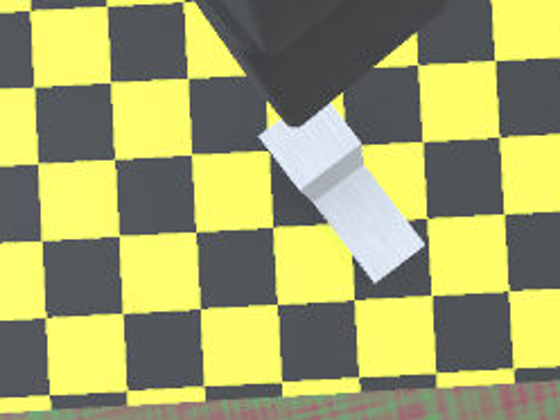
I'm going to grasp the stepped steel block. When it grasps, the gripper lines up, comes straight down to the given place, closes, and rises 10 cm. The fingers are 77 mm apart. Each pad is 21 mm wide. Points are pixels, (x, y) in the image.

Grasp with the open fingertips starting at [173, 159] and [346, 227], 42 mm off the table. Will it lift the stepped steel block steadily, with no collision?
No.
